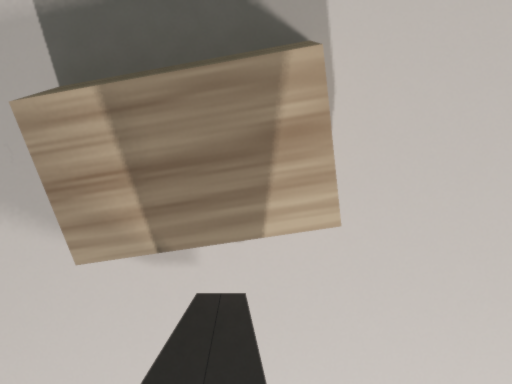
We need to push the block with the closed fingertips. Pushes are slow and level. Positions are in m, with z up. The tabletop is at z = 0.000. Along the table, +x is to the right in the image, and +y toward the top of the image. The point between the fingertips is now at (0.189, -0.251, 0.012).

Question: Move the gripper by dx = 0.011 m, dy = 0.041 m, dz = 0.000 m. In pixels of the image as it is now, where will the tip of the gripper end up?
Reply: (268, 148)

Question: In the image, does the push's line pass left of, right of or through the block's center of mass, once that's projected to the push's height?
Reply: Right of it

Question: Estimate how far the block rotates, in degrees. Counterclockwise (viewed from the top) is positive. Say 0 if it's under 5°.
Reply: 31
